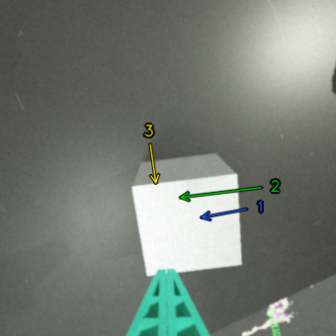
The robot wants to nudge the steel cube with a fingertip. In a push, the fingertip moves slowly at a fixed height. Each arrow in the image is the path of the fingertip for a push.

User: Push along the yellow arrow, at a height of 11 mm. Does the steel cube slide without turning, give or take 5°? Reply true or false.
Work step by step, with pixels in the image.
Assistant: The push goes from (150, 144) to (155, 182).
In the image, it goes mostly down.
The center of mass is at (185, 207). Projected to the push's height, it's at (183, 197).
The push's line passes left of the center of mass.
Pushing down, left of the center of mass, turns it counterclockwise.
Answer: false
